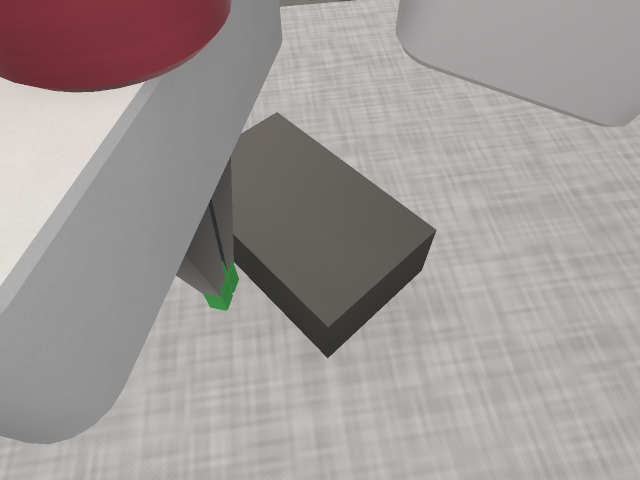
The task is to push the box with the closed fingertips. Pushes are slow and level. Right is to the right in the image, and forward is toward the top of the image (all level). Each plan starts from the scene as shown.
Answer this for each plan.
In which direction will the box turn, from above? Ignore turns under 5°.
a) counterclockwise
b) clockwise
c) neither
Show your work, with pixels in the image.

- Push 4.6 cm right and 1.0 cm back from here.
Center of mass: (300, 223)
Path: (224, 292) to (324, 311)
Looking along the push, its line passes 4.7 cm right of the center of mass.
Pushing on the right turns it counterclockwise.
Answer: a

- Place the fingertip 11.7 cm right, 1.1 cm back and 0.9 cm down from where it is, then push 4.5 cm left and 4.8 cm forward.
Center of mass: (300, 223)
Path: (481, 321) to (374, 235)
Looking along the push, its line passes 2.6 cm right of the center of mass.
Pushing on the right turns it counterclockwise.
Answer: a

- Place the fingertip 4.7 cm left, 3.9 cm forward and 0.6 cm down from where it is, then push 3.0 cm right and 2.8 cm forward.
Center of mass: (300, 223)
Path: (145, 231) to (211, 189)
Looking along the push, its line passes 5.3 cm left of the center of mass.
Pushing on the left turns it clockwise.
Answer: b
